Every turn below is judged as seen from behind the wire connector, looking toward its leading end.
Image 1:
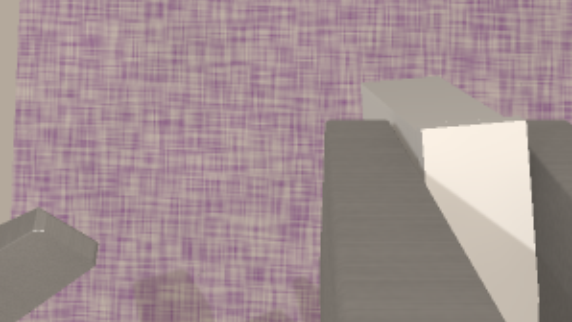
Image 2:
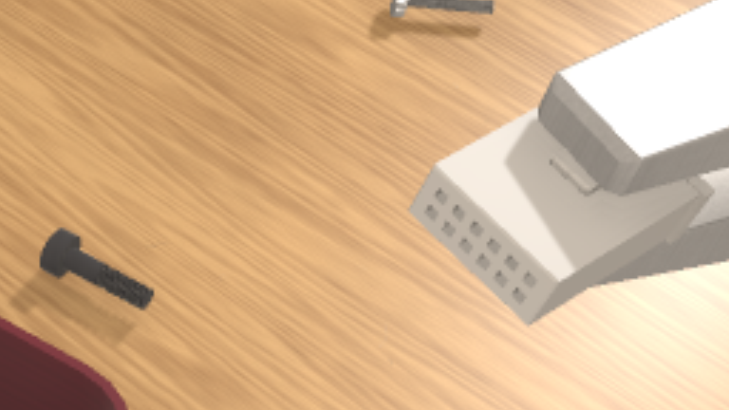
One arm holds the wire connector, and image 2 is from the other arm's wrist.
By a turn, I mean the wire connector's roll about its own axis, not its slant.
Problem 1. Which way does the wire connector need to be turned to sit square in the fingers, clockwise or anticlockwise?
clockwise
